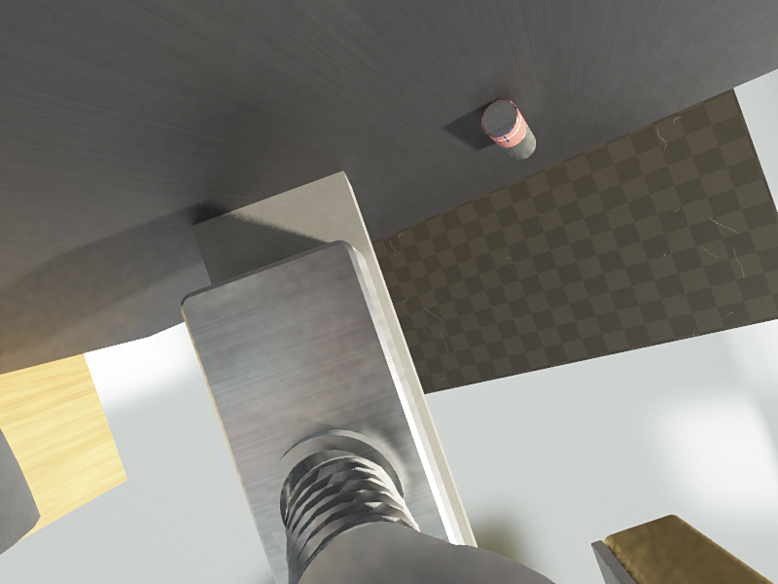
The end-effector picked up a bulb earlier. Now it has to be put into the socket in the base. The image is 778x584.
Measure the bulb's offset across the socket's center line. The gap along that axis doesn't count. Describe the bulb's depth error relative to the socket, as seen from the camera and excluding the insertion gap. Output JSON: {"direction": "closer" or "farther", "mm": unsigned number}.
{"direction": "closer", "mm": 2}
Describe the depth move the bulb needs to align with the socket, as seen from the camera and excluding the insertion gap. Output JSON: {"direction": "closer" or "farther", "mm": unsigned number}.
{"direction": "farther", "mm": 2}
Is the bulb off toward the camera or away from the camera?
toward the camera
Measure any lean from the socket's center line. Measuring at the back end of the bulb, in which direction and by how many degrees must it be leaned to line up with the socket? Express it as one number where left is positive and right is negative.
+20°
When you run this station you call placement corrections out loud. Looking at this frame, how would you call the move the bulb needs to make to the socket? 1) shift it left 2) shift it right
1
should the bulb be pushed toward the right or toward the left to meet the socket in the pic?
toward the left
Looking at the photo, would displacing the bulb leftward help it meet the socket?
Yes
